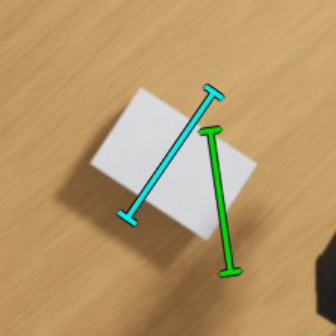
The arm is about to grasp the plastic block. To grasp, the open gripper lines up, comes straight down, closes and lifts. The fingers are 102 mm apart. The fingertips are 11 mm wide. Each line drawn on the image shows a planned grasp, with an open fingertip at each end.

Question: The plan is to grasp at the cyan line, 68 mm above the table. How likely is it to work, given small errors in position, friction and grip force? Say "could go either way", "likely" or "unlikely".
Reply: unlikely
